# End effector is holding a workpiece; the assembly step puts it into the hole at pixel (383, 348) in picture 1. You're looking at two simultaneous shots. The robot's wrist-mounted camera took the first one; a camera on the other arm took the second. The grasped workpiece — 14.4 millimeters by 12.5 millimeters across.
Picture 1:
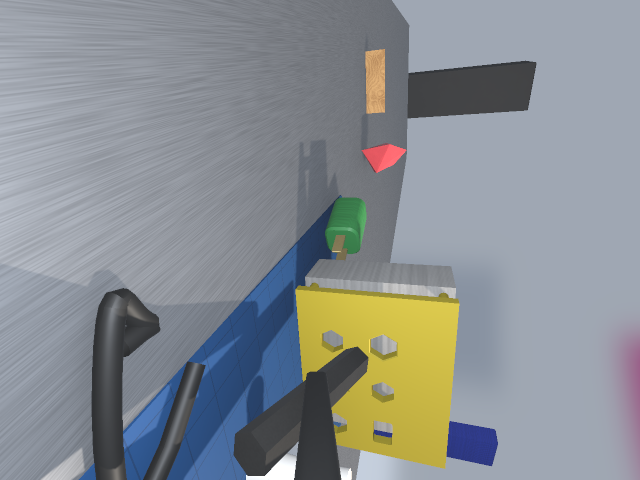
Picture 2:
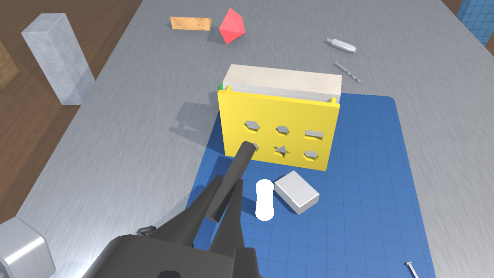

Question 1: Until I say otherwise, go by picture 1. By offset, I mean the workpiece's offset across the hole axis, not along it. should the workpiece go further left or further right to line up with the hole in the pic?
further right
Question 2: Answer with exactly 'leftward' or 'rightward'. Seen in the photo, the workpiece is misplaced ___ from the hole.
leftward
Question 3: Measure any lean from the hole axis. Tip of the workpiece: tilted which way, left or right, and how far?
17° to the right
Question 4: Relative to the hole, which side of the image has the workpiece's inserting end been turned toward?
Right
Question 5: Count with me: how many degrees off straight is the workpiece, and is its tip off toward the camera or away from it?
10 degrees, away from the camera.
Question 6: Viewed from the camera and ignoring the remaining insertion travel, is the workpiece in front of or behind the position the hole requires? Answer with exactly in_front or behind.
behind
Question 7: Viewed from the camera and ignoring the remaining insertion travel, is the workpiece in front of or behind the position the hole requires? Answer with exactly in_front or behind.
behind
